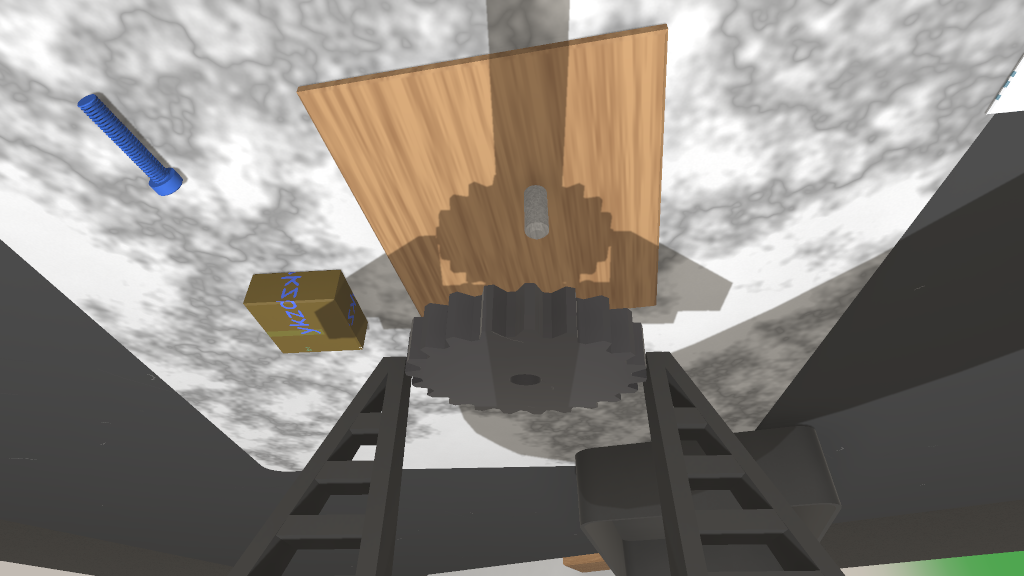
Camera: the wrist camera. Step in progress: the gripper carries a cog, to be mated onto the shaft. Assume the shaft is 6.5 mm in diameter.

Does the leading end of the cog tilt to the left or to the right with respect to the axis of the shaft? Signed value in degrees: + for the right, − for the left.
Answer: 2
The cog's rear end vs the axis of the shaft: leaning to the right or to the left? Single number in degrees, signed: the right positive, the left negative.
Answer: -2
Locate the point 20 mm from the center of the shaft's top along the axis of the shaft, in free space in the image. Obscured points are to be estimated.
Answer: (539, 295)
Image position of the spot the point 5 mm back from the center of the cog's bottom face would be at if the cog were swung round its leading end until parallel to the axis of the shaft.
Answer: (526, 359)
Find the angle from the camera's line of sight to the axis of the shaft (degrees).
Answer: 48 degrees
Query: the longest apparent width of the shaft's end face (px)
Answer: 14 px
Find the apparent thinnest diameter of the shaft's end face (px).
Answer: 9 px
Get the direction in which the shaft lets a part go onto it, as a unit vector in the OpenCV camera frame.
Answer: [0.00, -0.80, 0.60]
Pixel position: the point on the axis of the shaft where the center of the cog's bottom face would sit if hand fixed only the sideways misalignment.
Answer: (541, 351)
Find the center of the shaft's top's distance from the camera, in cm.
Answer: 15.1 cm
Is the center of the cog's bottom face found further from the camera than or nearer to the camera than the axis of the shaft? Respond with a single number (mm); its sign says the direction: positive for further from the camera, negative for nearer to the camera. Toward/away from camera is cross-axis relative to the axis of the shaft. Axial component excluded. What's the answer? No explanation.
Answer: -5.3
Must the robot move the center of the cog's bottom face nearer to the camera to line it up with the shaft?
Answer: No
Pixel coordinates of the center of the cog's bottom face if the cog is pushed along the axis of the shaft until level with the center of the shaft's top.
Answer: (523, 221)
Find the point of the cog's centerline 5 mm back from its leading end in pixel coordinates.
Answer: (525, 361)
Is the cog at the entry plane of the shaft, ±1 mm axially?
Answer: No
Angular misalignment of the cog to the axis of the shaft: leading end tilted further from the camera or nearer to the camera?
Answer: Nearer
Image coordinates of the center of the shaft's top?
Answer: (537, 234)
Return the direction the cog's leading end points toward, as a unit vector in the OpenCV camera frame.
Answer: [0.02, -0.87, 0.49]
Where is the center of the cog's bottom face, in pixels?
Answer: (525, 339)
